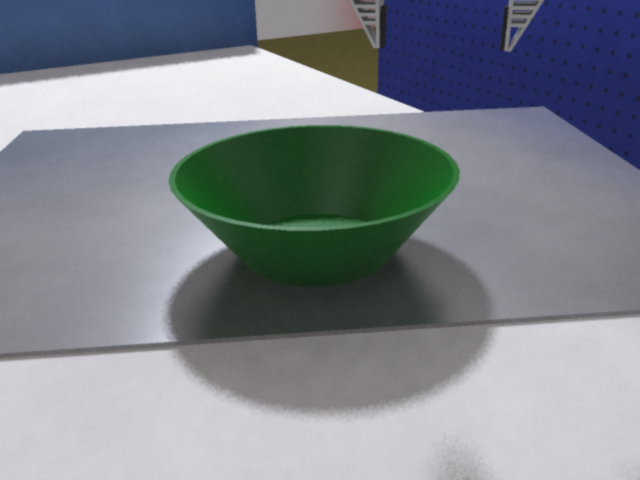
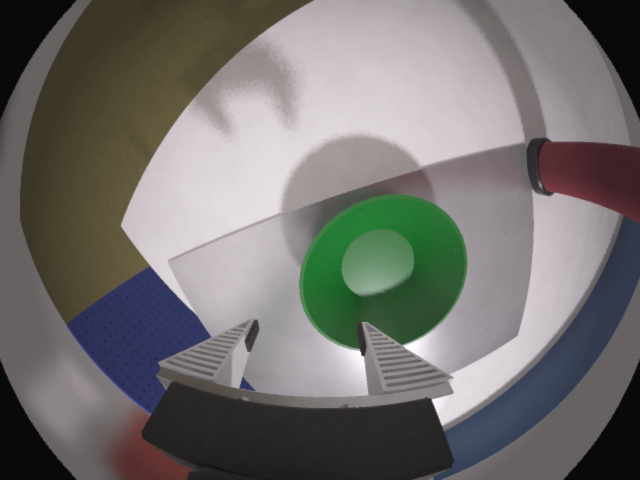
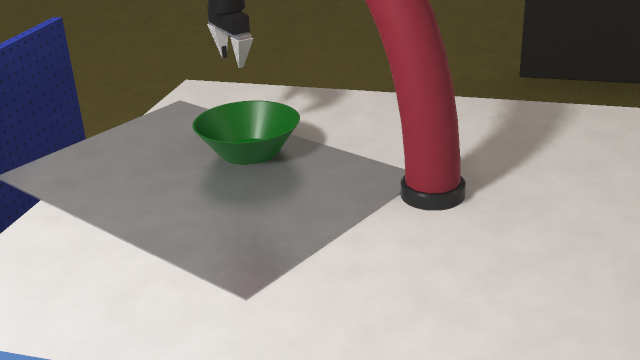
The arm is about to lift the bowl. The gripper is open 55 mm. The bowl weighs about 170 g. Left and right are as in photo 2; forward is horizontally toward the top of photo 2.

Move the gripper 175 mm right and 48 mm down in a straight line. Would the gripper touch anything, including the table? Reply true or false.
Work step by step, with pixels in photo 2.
Path of the gripper's tip: (307, 327) to (496, 277)
Height above the table: 126 mm to 78 mm
Nothing is in the way.
Answer: false
